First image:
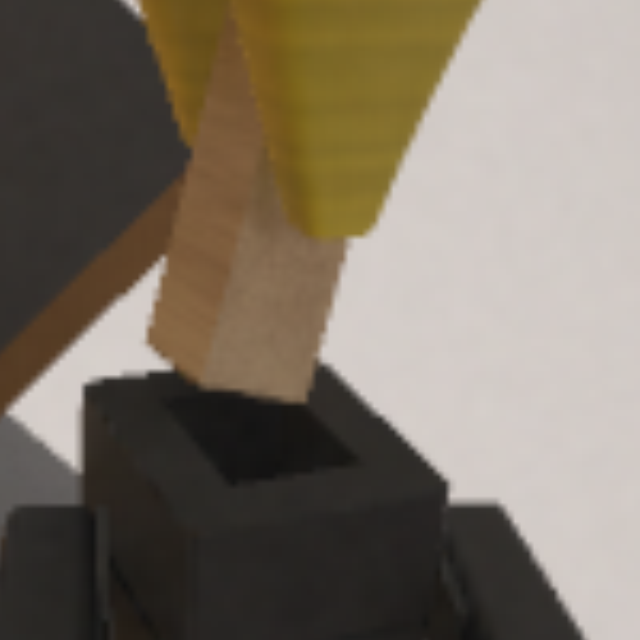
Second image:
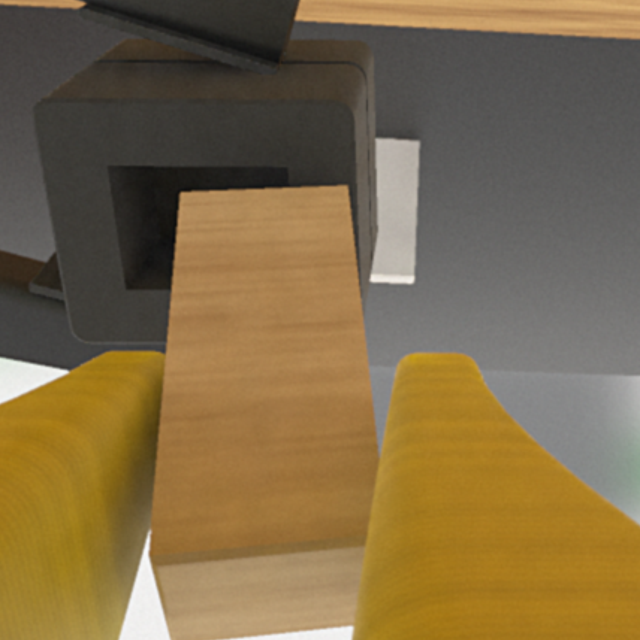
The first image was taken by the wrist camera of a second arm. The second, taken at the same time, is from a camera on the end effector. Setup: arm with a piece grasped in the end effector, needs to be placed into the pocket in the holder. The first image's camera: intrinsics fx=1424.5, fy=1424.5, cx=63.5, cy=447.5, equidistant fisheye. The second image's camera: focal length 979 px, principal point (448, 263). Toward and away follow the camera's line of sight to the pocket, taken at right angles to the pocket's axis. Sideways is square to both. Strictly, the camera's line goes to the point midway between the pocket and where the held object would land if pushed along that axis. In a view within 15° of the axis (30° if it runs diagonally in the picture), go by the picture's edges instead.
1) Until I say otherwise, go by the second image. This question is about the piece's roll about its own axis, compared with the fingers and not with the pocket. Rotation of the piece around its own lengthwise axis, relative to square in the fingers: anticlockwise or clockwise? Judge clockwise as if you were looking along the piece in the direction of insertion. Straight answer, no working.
Clockwise
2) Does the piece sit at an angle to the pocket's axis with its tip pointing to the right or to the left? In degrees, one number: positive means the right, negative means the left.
-15
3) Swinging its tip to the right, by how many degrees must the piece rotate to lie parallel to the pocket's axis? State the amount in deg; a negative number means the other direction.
15
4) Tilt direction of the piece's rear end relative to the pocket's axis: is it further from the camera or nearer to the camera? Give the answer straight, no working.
Further
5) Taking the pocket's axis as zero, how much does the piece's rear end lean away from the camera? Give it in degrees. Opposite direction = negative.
11
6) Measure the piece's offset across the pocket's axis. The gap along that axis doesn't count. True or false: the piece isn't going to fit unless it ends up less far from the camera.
False
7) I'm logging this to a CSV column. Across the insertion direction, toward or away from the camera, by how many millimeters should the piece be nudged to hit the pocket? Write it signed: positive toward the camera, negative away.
-4.2
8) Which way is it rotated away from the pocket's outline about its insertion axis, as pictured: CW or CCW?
CW
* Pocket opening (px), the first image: (258, 430)
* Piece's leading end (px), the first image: (221, 375)
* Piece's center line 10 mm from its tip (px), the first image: (247, 278)
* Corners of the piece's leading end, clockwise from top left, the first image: (150, 349), (239, 364), (297, 404), (202, 389)
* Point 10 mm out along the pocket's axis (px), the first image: (264, 335)
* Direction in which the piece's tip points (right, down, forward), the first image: [-0.23, 0.94, 0.27]
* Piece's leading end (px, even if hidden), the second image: (268, 232)
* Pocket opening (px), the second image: (204, 230)
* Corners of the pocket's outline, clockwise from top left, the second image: (106, 165), (287, 166), (296, 291), (125, 290)
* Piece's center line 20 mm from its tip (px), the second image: (271, 387)
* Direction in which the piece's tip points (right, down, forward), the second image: [-0.15, -0.66, 0.73]
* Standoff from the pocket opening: 2.7 mm
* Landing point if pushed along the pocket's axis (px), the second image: (273, 221)
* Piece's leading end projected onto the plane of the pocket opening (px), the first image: (220, 400)
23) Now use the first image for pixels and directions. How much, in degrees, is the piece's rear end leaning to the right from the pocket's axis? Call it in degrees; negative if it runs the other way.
11
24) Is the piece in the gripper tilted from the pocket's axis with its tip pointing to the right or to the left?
Left
